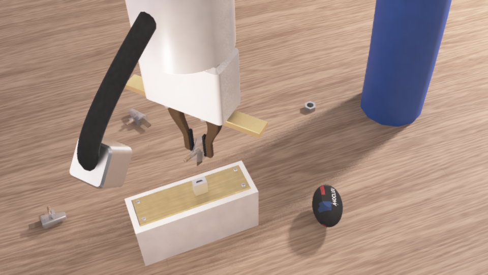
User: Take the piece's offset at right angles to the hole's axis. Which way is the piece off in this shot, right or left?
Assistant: It's off to the right.
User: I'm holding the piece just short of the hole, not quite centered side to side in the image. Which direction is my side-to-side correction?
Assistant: Leftward.
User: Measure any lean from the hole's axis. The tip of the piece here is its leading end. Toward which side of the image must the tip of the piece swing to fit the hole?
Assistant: Right
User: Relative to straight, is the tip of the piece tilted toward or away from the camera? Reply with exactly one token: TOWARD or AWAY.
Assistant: AWAY
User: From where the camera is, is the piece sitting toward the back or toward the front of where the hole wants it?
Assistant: back
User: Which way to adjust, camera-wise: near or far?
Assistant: Near.
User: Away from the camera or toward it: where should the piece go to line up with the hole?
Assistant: Toward it
